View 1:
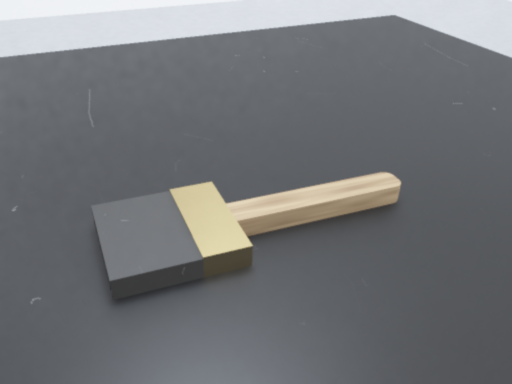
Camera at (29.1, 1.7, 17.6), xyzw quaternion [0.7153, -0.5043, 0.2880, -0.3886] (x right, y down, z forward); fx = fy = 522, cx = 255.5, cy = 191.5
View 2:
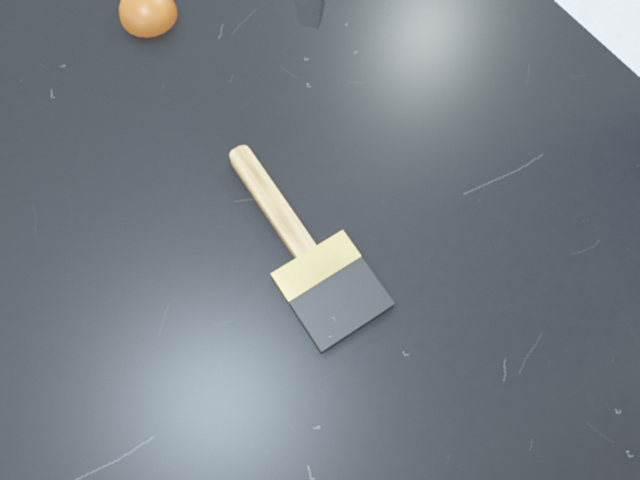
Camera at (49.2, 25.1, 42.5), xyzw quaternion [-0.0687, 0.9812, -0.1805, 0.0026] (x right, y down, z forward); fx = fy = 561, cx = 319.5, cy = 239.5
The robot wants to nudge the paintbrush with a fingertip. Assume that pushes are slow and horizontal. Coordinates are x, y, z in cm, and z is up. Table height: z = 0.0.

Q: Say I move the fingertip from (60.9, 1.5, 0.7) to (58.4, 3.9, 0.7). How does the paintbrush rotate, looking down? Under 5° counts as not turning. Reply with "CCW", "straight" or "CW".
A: straight
